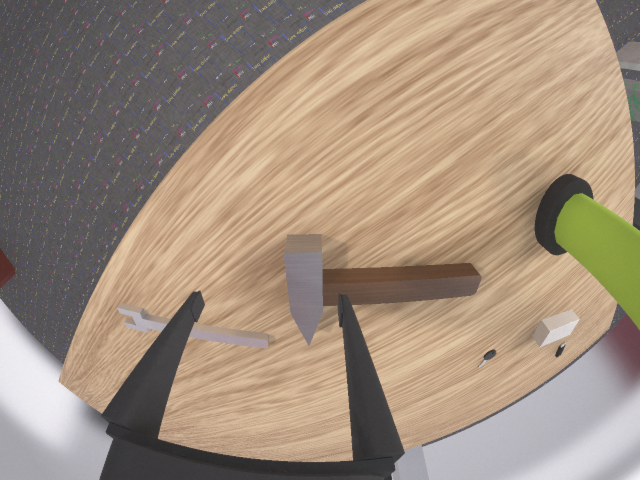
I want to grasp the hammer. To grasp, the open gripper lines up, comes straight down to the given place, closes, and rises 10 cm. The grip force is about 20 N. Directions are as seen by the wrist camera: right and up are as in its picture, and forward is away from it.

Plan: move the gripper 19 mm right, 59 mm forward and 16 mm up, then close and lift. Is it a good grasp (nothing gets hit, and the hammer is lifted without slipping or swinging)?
Yes
